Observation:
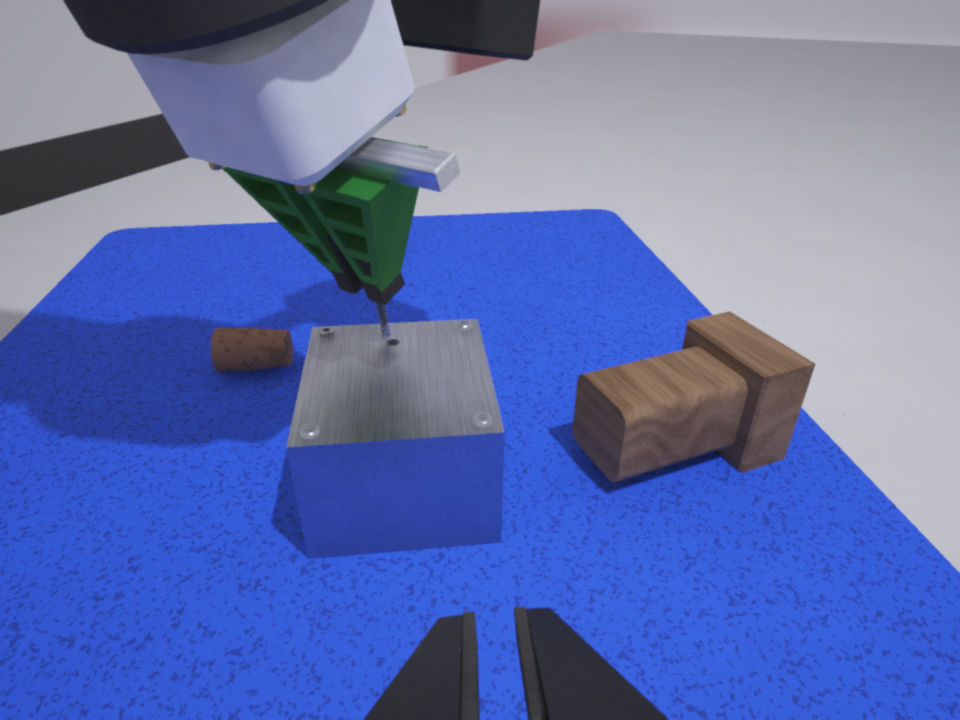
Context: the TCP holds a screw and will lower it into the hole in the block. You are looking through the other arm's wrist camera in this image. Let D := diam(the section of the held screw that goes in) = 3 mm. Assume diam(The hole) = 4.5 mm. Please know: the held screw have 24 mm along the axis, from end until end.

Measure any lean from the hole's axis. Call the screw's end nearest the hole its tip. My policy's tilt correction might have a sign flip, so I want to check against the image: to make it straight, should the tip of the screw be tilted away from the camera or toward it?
The tip should be tilted away from the camera.

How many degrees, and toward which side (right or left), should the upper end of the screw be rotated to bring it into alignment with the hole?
6° to the right

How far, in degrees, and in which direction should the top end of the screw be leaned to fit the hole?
6° to the right

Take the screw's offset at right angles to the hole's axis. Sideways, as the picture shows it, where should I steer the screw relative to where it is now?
Further right

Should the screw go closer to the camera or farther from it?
Closer

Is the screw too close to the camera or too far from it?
Too far

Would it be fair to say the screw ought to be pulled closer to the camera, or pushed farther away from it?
pulled
